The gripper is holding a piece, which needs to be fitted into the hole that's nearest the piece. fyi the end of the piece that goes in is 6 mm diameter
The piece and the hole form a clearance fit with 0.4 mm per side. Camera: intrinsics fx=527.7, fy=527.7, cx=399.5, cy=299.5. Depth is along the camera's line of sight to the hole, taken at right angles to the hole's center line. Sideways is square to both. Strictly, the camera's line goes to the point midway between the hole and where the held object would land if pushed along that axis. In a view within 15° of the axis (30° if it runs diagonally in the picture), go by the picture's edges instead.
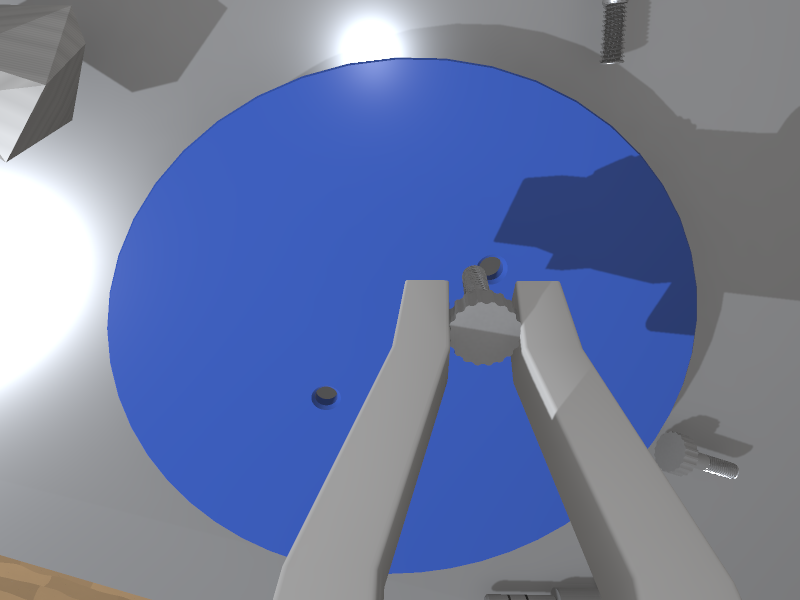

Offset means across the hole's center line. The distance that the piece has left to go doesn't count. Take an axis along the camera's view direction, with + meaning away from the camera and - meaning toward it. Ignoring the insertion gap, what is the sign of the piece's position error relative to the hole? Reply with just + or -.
-
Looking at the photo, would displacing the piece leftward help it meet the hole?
No
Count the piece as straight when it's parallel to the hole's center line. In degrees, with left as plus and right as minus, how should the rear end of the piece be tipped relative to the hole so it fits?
-7°
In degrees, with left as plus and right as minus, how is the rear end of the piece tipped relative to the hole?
+7°
